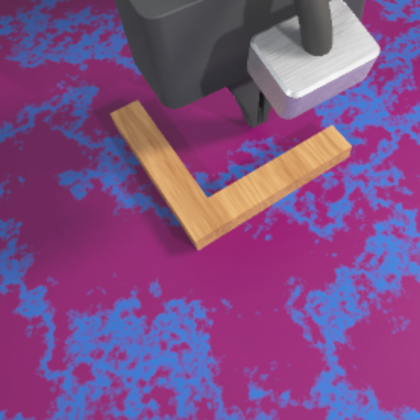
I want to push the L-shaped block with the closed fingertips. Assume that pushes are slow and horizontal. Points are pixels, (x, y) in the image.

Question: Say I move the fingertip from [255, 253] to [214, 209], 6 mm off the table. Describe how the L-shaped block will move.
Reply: It slides, and turns clockwise by about 10° (seen from above).
